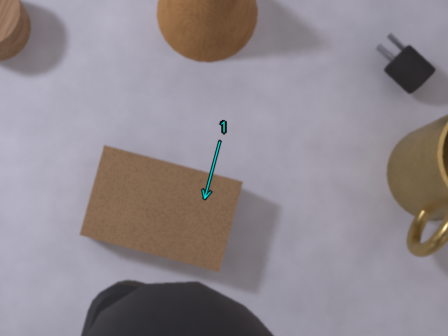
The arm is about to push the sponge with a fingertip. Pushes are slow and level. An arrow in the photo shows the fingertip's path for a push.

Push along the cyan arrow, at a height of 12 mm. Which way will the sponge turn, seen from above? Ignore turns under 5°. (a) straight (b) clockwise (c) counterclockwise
b
